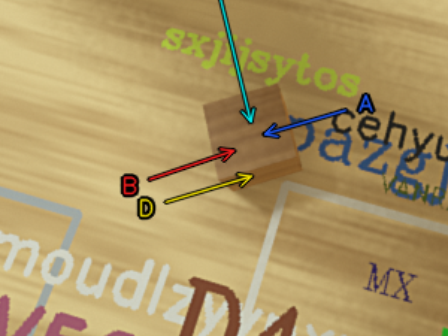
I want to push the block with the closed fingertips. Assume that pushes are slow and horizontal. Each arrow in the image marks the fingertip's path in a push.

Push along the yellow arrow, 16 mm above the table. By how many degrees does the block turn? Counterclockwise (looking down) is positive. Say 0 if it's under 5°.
51
